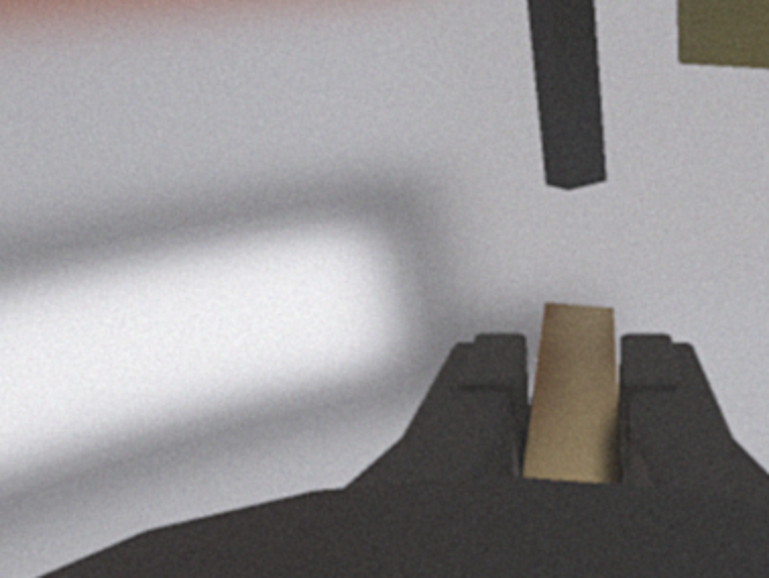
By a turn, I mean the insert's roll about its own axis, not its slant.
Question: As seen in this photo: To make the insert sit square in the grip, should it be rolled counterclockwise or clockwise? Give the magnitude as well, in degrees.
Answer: 5° counterclockwise
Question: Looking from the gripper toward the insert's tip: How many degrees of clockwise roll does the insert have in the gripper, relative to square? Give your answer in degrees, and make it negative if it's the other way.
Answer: 5
